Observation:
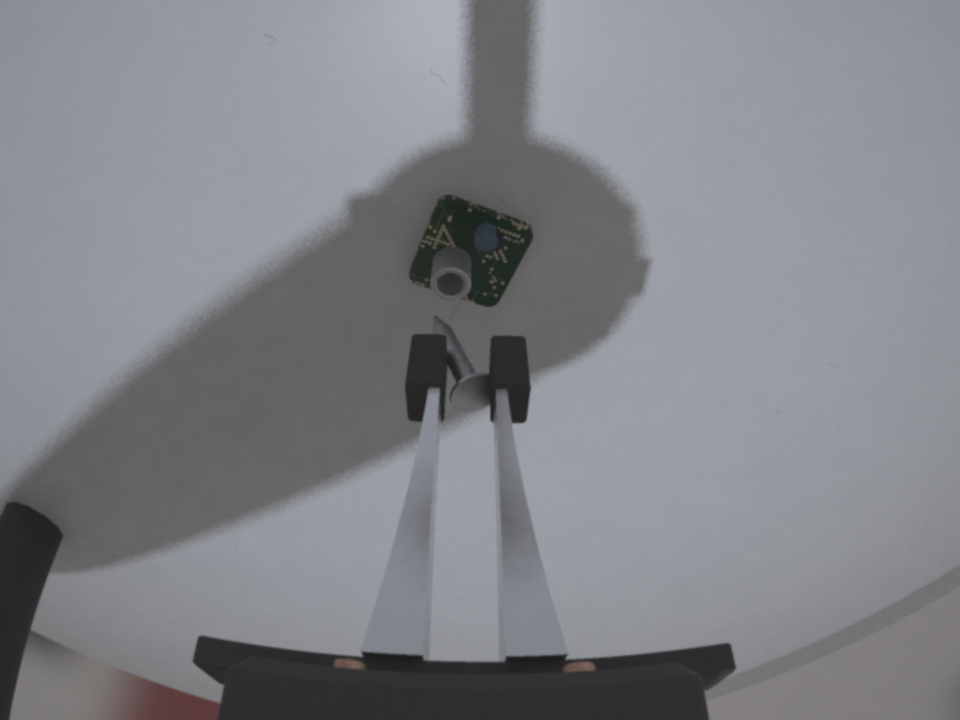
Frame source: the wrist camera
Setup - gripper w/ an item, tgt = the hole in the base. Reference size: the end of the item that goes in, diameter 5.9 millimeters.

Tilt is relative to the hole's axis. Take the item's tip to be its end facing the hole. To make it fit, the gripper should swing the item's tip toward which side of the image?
Right
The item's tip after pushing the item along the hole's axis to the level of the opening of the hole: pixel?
x=436, y=297
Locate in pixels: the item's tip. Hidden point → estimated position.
x=434, y=316
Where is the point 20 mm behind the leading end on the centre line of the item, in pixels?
x=455, y=357
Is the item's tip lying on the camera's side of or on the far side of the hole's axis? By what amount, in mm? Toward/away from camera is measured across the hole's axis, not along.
5.0 mm to the far side
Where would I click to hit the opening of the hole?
x=450, y=285
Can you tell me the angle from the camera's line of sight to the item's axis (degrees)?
39
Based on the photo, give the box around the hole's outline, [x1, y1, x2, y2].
[436, 273, 464, 296]
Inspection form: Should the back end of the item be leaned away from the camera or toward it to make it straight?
The back end should be leaned 4° away from the camera.
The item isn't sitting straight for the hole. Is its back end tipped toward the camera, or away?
Toward
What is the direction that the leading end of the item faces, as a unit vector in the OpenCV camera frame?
[-0.35, -0.62, 0.70]
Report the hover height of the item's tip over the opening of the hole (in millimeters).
9.8
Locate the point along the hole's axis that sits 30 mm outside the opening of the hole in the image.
x=446, y=349
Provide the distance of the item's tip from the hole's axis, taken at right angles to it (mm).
6.4
